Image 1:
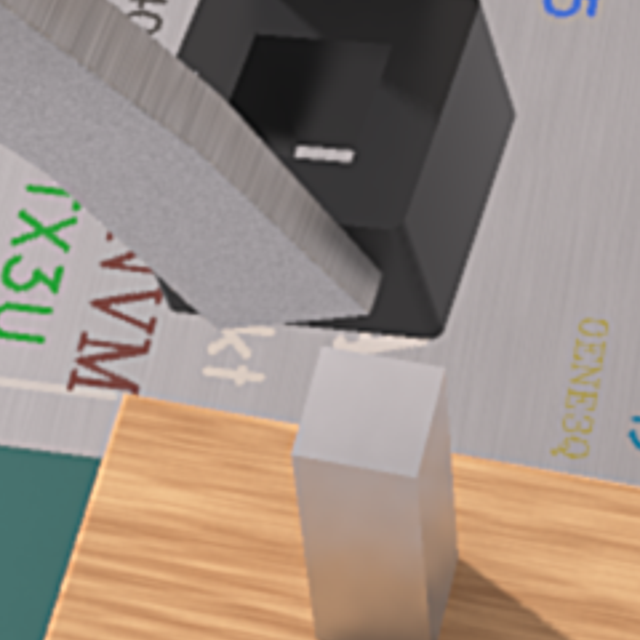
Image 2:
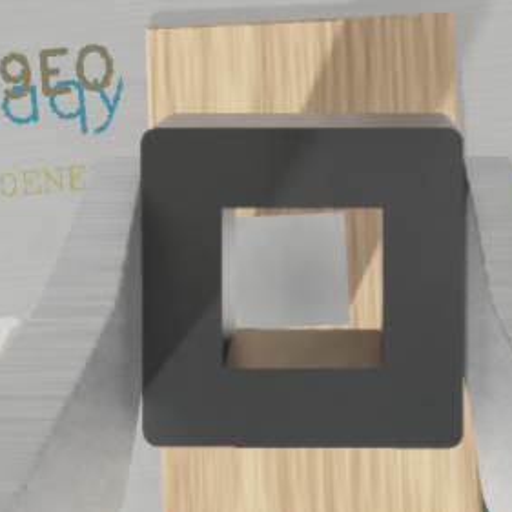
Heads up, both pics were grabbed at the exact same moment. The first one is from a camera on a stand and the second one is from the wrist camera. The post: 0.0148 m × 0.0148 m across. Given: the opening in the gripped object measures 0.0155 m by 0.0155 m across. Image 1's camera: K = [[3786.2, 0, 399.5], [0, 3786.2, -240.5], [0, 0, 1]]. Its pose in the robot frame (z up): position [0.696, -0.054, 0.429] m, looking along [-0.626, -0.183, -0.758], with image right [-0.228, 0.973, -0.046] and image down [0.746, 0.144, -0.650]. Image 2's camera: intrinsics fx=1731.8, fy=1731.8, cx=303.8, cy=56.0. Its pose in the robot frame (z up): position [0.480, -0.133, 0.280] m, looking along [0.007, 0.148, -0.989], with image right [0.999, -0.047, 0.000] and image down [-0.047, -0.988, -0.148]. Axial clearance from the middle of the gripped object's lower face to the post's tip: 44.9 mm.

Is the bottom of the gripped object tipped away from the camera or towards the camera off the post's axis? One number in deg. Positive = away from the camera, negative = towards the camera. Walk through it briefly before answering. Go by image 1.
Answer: Bottom at (343, 209)
10 mm back along its center line: (322, 150)
If it were straight, that would be at (338, 155)
The difference has a component of 7.9 px away from the camera
At about 7.88 px/mm, that's 7.9 / 7.88 = 1.0 mm
Its top leans asin(1.0 / 10) = 6° that way, so its bottom points towards the camera
Answer: -6
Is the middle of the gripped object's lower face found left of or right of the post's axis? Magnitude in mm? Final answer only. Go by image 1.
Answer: left, 0.5 mm
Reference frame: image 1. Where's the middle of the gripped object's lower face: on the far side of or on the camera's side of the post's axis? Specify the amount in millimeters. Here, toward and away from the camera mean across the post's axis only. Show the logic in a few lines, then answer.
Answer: Bottom at (343, 209), post at (368, 410)
Gap along the axis ≈ 44.9 mm
Pushed straight on, it lands at (366, 427)
Its miss has a component of 15.8 px towards the camera
Scale that way ≈ 7.52 px/mm
Offset = 15.8 / 7.52 = 2.1 mm
Answer: camera's side, 2.1 mm
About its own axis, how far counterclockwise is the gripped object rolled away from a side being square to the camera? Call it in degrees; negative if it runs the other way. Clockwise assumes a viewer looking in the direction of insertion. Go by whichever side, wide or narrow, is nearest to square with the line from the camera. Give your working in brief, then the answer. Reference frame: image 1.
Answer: Across its bottom, its midline runs from (209, 196) to (481, 222)
Square to the camera, that would run from (206, 261) to (480, 157)
So it's rolled about 33° clockwise
Answer: -33
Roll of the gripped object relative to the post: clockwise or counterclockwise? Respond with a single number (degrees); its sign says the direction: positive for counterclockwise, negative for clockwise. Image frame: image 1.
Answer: -3
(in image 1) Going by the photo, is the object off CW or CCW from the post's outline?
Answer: It's off 3° CW.
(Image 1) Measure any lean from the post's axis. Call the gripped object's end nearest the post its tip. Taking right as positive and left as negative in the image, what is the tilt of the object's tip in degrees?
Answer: 10°
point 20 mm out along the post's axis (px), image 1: (359, 317)
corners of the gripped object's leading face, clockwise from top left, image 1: (253, 84), (520, 107), (441, 343), (163, 312)
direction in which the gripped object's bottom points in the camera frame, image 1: [0.22, 0.70, 0.68]
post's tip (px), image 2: (291, 270)
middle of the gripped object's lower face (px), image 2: (308, 257)
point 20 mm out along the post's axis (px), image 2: (290, 266)
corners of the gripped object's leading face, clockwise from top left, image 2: (162, 112), (453, 112), (453, 401), (164, 400)
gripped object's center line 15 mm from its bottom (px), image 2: (303, 281)
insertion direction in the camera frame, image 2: [0.00, 0.15, 0.99]
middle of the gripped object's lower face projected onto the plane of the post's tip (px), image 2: (307, 268)
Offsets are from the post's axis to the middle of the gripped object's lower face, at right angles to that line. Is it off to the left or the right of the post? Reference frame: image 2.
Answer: right
